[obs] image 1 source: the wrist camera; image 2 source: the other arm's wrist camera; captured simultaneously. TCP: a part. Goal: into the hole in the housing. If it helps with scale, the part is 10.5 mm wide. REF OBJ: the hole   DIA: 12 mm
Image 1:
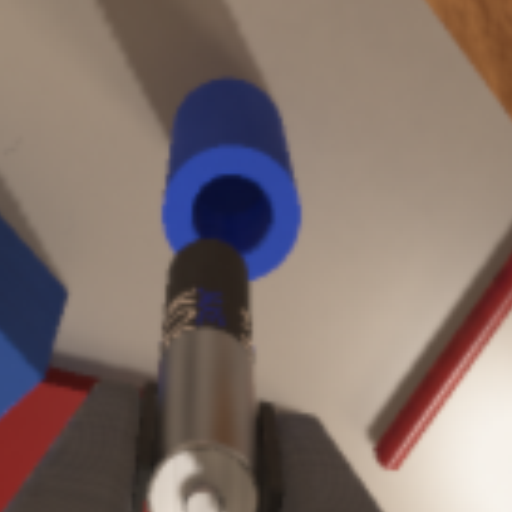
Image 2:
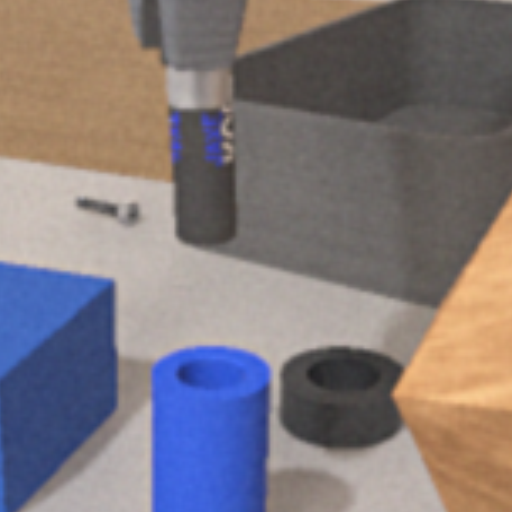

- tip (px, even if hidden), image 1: [208, 276]
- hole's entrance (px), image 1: [231, 214]
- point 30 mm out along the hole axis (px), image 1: [235, 304]
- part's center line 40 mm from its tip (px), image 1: [203, 471]
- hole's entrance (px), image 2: [211, 372]
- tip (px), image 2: [206, 236]
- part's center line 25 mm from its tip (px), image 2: [199, 90]
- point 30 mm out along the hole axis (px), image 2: [211, 206]
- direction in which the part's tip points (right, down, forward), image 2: [0.11, 0.94, 0.33]
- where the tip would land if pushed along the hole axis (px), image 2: [206, 363]
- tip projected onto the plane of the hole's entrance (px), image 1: [209, 210]

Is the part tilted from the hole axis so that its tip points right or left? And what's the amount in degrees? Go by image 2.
right, 1.9 deg

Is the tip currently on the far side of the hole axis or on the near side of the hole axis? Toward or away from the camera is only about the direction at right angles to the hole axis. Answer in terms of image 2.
far side

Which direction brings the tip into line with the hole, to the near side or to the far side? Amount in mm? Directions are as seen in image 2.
near side, 3 mm

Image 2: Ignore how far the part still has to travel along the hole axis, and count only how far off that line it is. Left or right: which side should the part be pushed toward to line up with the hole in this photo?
right

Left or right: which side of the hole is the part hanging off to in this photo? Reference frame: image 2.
left
